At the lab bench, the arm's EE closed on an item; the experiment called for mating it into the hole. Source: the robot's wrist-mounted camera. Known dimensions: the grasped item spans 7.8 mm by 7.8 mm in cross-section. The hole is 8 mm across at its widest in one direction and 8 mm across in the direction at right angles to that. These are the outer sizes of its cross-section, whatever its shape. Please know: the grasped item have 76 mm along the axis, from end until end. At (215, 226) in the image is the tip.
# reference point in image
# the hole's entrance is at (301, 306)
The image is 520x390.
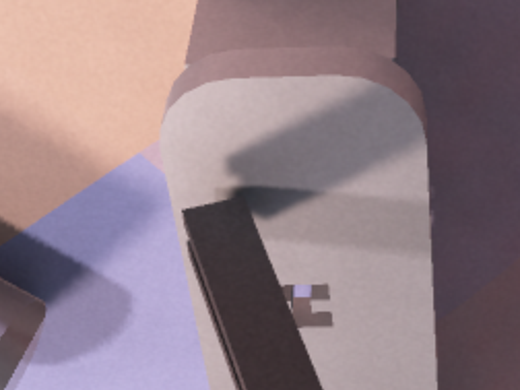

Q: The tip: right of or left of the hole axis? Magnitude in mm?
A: 12.1 mm left
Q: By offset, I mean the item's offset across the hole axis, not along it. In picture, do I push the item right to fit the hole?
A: Yes
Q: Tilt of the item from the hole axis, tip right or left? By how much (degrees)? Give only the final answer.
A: 19.6° left
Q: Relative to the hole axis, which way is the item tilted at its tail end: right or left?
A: right
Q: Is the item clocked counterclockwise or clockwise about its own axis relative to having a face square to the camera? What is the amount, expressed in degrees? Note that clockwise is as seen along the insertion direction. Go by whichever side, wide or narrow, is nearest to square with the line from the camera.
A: 9.8° clockwise
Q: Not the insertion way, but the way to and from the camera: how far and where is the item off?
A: 15.6 mm too close to the camera
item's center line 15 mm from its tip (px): (246, 307)
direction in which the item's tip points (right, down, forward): [-0.34, -0.68, 0.66]
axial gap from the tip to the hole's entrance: 3.5 mm
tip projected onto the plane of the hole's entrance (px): (218, 208)
